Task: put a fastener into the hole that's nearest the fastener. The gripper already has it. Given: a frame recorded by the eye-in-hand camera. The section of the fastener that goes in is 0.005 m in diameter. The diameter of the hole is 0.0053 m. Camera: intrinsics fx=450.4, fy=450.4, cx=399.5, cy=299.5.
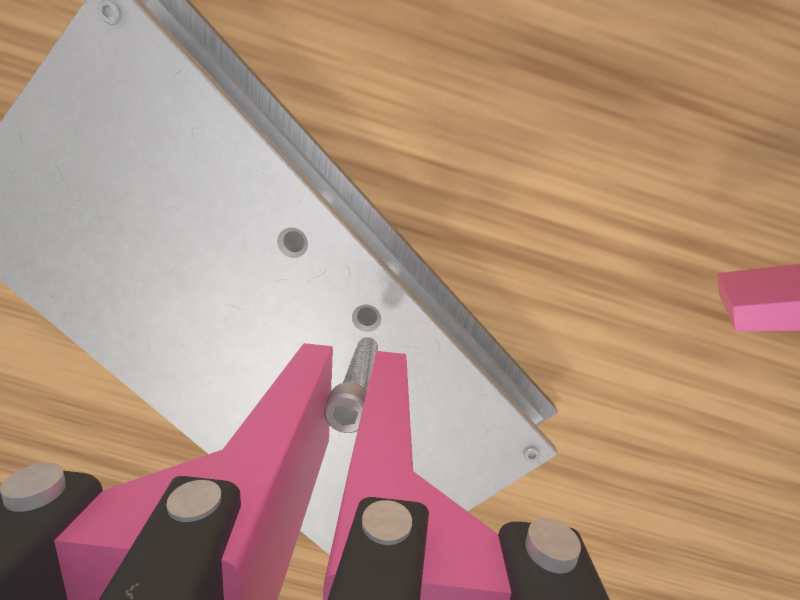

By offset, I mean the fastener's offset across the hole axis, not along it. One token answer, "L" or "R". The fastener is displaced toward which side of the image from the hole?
R
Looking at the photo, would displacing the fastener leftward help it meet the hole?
Yes
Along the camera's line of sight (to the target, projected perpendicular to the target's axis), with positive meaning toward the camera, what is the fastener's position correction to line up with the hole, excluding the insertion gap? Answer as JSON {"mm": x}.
{"mm": 1.3}
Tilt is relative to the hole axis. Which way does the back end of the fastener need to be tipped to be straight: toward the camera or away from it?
The back end needs to be tipped away from the camera.
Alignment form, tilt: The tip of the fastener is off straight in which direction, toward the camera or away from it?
The tip is off straight by 2° away from the camera.
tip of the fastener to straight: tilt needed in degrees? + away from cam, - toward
-2°
